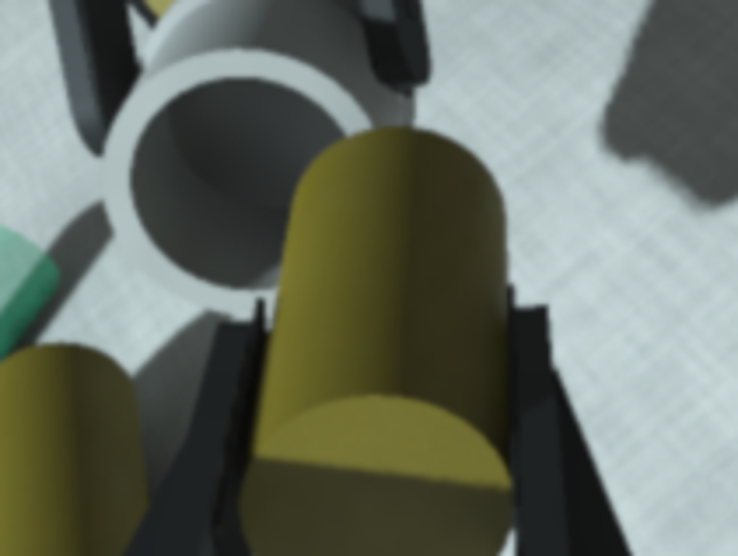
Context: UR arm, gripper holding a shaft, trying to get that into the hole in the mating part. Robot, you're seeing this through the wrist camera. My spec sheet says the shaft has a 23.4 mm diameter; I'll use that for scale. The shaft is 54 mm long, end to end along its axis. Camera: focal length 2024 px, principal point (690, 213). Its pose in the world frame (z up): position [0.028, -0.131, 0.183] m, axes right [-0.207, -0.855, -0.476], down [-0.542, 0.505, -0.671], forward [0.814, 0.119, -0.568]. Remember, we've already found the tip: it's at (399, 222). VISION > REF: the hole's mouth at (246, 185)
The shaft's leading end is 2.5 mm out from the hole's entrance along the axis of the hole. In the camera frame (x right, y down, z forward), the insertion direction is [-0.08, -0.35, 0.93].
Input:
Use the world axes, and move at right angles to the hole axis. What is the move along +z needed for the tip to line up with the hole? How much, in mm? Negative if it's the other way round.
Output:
11.4
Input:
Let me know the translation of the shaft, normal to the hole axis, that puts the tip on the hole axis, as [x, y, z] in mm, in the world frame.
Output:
[3.0, 12.3, 11.4]
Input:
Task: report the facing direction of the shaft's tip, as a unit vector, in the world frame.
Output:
[0.99, -0.05, -0.15]
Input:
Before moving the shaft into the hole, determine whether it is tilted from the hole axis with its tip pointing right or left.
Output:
Left
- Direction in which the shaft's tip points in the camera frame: [-0.09, -0.46, 0.88]
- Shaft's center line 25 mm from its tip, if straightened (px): (386, 313)
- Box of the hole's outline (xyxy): [129, 77, 361, 290]
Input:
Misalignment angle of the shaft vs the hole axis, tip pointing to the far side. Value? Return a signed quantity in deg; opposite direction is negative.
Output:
-6.2
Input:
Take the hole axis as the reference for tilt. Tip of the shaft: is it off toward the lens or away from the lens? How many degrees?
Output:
Toward the lens, 6.2°
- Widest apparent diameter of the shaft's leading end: 215 px
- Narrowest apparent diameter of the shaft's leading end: 188 px
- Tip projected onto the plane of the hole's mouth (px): (401, 214)
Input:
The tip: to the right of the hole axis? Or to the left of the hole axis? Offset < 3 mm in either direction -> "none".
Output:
Right
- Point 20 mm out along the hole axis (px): (221, 254)
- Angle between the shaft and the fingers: 0.0°
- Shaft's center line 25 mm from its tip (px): (390, 339)
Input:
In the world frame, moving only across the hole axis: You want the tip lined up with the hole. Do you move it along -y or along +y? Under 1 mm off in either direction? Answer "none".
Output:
+y
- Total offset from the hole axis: 17.0 mm
